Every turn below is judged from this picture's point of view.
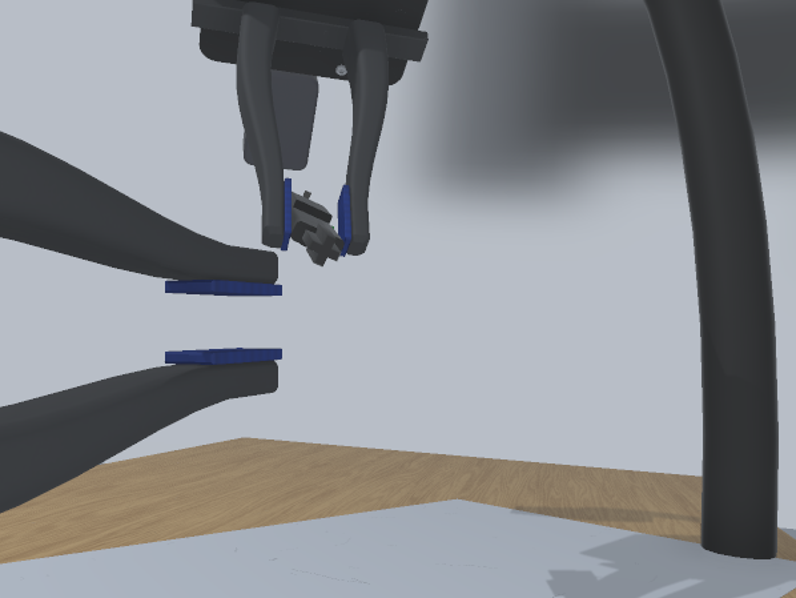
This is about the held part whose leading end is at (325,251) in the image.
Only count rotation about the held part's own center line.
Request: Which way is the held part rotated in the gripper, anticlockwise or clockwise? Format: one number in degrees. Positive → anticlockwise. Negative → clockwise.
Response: -19
